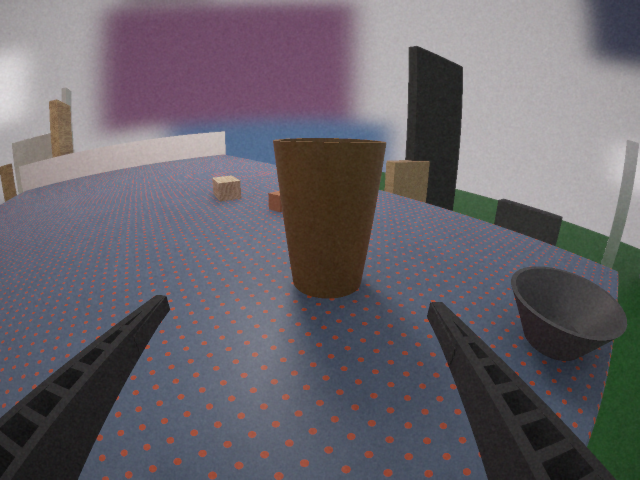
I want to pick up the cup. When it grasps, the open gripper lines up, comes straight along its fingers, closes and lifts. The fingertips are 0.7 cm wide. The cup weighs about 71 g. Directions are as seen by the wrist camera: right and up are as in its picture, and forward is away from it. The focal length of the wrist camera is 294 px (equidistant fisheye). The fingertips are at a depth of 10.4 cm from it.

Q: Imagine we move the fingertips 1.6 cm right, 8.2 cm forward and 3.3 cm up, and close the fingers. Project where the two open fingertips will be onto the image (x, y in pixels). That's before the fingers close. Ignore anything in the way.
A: (252, 227) and (407, 229)

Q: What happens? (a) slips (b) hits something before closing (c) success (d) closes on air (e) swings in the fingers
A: a

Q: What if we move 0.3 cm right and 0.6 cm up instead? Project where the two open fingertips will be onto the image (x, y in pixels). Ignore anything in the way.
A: (174, 287) and (436, 292)

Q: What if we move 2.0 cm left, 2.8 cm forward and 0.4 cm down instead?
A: (161, 296) and (364, 305)

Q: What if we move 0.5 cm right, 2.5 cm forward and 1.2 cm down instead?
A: (204, 317) and (418, 321)

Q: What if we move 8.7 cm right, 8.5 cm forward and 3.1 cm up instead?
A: (362, 230) and (495, 233)

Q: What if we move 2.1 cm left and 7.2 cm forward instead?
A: (193, 278) and (352, 283)

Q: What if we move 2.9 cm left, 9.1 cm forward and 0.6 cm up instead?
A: (195, 266) and (338, 270)

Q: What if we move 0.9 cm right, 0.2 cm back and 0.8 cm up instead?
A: (184, 284) and (452, 288)
